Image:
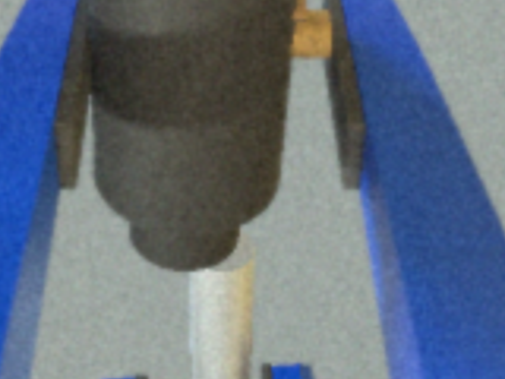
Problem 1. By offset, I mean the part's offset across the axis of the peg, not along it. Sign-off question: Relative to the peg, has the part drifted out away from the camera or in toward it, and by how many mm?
In toward the camera, 5 mm

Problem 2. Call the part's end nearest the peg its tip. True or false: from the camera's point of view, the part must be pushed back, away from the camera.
True

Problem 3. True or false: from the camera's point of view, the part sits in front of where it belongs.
True

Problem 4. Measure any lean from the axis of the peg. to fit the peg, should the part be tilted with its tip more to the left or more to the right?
right

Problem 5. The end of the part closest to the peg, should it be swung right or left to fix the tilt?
It should be swung right.

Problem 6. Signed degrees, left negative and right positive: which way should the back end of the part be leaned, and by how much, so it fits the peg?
-2°

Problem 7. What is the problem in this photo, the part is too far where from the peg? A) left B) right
A

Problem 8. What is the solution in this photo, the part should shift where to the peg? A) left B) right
B

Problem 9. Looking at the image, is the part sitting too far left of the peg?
Yes
